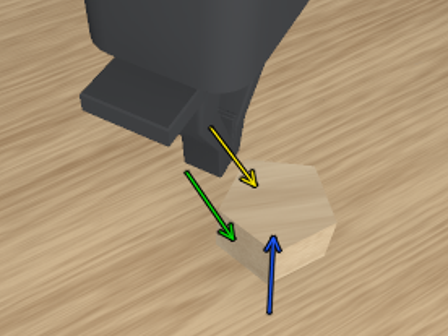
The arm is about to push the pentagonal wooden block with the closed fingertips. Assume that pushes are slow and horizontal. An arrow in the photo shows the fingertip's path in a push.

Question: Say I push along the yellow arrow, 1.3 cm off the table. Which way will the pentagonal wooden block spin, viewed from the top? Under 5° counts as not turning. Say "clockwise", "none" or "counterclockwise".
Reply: none

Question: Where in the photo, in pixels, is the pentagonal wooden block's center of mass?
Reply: (274, 218)
